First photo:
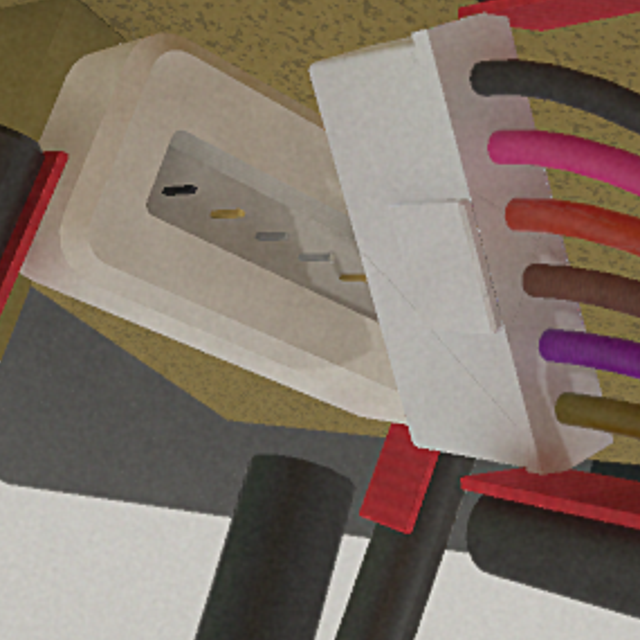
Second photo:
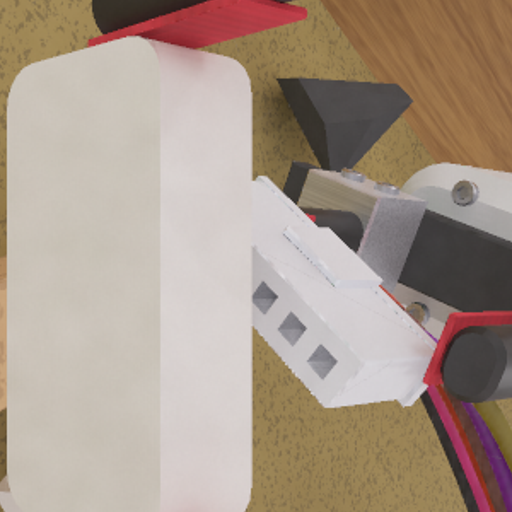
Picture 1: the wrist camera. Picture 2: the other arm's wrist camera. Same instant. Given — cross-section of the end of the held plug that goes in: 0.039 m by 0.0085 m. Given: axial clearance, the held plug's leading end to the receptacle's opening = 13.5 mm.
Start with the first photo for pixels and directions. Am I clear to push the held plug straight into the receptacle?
Not yet. Turn the held plug 49° anticlockwise, as seen from its rear end. Then guide it straight in.
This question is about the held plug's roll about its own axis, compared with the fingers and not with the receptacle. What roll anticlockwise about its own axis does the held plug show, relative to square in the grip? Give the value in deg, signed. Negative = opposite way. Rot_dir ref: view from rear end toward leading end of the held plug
18
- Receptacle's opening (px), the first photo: [317, 246]
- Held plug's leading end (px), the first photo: [394, 248]
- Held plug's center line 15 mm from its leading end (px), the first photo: [493, 247]
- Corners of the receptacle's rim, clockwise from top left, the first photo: [176, 125], [464, 276], [440, 351], [142, 211]
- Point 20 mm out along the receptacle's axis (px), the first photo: [433, 245]
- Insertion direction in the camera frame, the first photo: [-0.62, 0.01, 0.79]
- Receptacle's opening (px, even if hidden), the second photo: [180, 280]
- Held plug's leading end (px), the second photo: [250, 283]
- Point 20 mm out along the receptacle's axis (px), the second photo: [279, 281]
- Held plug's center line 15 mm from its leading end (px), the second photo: [316, 283]
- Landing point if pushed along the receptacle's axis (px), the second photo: [181, 282]
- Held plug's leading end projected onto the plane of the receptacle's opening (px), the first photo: [319, 248]
